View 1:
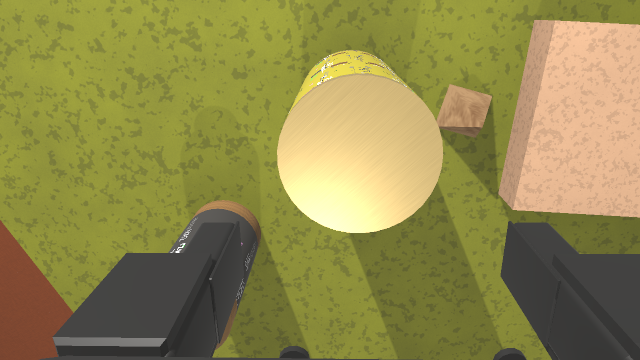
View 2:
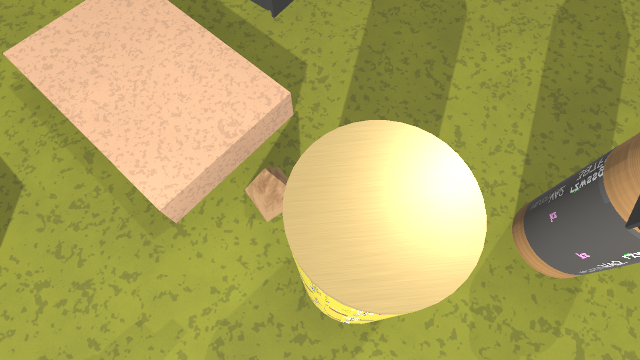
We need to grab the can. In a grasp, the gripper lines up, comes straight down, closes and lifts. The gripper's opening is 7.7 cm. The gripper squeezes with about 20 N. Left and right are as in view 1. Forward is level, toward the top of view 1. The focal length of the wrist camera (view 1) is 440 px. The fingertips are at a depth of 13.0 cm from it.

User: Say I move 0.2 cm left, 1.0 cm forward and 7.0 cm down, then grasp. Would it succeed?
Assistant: Yes.
